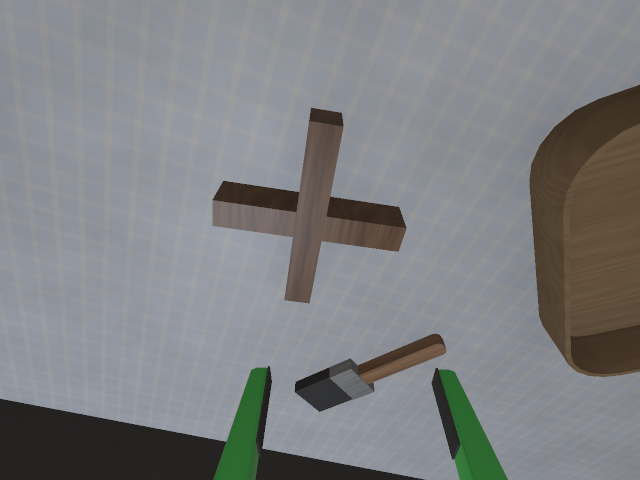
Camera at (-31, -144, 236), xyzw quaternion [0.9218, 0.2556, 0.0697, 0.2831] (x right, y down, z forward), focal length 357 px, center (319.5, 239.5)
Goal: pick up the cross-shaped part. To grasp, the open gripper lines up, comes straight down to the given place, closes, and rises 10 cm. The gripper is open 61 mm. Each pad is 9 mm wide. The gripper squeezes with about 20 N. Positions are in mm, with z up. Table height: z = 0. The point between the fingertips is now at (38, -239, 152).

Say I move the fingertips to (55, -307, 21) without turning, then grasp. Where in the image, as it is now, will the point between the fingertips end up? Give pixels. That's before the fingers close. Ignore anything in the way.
(312, 281)

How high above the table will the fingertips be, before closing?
21 mm

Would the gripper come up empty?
No
